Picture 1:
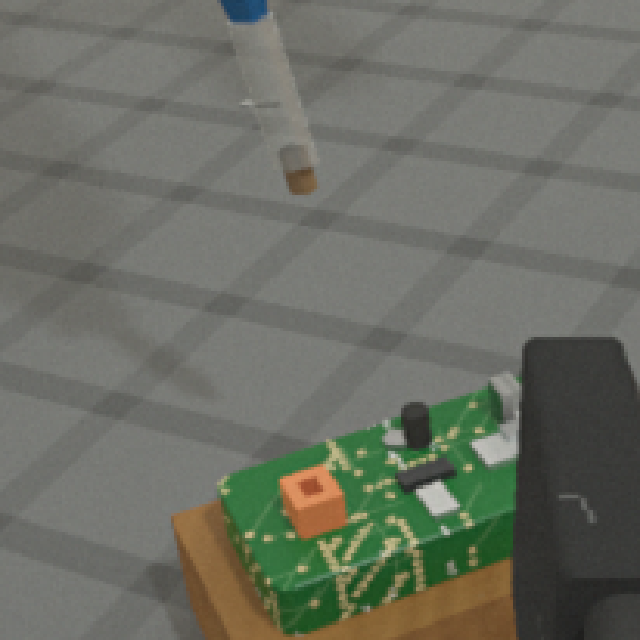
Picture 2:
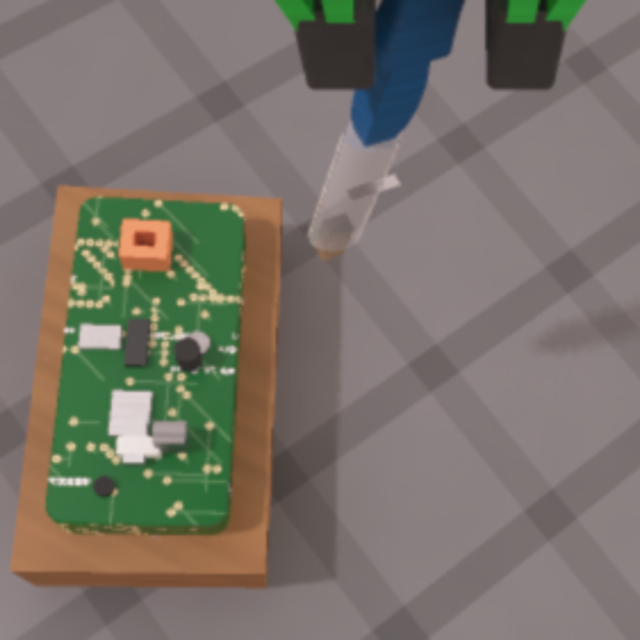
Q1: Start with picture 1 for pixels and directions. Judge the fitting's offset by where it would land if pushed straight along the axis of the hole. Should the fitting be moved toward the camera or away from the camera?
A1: toward the camera
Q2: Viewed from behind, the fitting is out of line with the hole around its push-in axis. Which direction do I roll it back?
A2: Clockwise
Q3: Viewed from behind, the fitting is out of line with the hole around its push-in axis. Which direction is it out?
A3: Counterclockwise
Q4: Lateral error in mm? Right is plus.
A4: 7.3 mm
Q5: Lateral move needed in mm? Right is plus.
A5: -7.3 mm
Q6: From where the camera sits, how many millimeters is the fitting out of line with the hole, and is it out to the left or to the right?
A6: 7.3 mm, to the right
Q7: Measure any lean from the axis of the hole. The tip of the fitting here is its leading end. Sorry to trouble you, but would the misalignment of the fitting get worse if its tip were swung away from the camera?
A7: No
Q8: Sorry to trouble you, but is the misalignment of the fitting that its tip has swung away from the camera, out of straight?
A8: No
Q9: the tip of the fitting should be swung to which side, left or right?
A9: left
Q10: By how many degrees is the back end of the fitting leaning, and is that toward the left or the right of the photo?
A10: 8°, toward the left.
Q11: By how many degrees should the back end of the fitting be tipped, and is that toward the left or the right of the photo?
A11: 8°, toward the right.
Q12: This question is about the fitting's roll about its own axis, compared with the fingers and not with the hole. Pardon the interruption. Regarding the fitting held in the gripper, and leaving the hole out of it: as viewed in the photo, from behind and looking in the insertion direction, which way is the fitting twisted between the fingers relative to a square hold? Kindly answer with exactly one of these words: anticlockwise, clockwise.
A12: anticlockwise
